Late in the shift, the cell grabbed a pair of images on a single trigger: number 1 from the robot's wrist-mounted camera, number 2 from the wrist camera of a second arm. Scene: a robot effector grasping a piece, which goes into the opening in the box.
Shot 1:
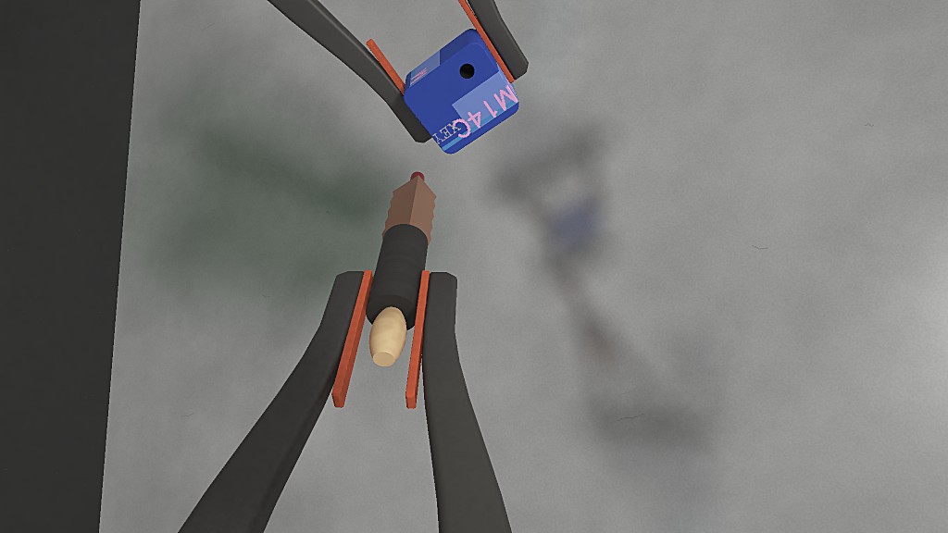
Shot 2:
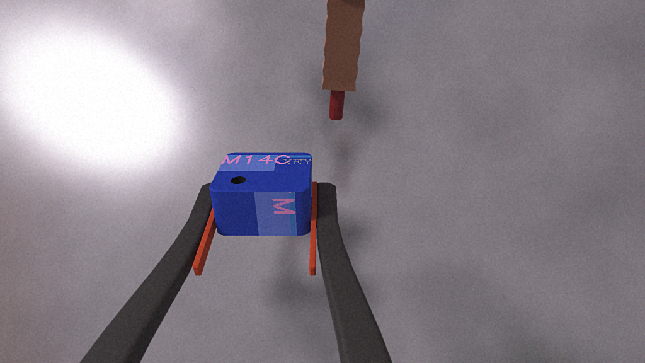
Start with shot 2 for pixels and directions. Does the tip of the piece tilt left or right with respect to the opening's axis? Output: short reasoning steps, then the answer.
Tip at (335,117)
30 mm back along its center line: (344,11)
If it were straight, that would be at (337,11)
The difference has a component of 6.2 px right
At about 3.7 px/mm, that's 6.2 / 3.7 = 1.7 mm
Its back end leans asin(1.7 / 30) = 3° that way, so its tip points left
Final answer: Left

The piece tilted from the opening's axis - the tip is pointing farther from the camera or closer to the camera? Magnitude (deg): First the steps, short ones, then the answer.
If it were straight, the piece would be seen about 70° from end-on
It's seen about 69° from end-on
Its back end leans 70 - 69 = 1° closer to the camera, so its tip points farther from the camera
Final answer: 1 degree farther

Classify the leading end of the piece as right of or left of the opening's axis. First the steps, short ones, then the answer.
Tip at (335,117), opening at (238,180)
Gap along the axis ≈ 14.5 mm
Pushed straight in, it lands at (334,159)
Its miss has a component of 97.1 px right
Scale that way ≈ 3.2 px/mm
Offset = 97.1 / 3.2 = 30.3 mm
Final answer: Right

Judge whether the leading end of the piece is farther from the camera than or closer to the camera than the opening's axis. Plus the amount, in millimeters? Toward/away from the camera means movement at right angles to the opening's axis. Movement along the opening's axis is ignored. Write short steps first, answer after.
Shot 2: tip at (335,117), opening at (238,180)
Shot 1: tip at (417,177), opening at (467,71)
Let g be the gap along the axis, d the offset away from shot 2's camera, and s the offset to the right in shot 2
s ≈ 30.4 mm
In shot 2 it looks 15.4 mm out along the axis: 0.88 g + 0.48 d - 0.08 s = 15.4
In shot 1 it looks 28.5 mm out along the axis: 0.31 g + 0.8 d + 0.51 s = 28.5
Solving: g = 14.5 mm, d = 10.6 mm
Final answer: 10.6 mm farther
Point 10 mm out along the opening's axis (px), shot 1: (468,82)
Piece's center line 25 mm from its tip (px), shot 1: (409,222)
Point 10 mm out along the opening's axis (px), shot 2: (234,149)
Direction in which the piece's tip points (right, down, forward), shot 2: [-0.06, 0.85, 0.52]
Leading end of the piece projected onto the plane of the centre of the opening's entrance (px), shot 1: (419,156)

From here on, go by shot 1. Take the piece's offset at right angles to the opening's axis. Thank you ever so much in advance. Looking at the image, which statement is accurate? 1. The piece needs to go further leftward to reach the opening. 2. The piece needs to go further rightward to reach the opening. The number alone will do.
2
